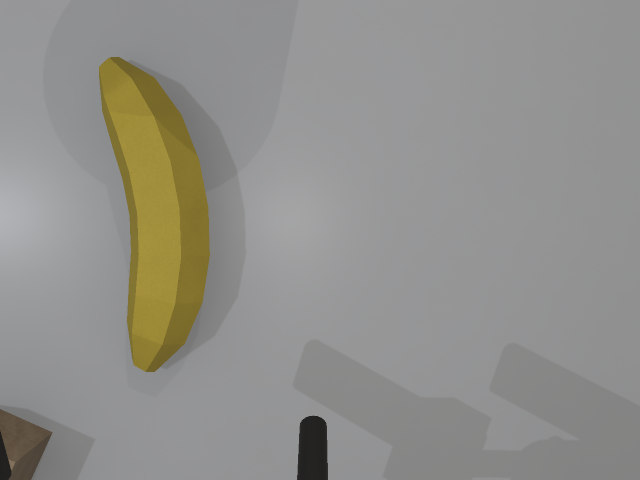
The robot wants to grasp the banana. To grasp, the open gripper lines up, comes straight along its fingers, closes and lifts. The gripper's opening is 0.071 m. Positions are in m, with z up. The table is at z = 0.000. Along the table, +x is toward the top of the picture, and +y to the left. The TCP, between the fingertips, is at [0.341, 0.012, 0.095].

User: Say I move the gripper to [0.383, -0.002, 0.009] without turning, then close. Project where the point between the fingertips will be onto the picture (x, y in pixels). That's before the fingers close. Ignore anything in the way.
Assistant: [252, 252]

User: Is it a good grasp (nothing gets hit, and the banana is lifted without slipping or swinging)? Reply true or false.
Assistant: false
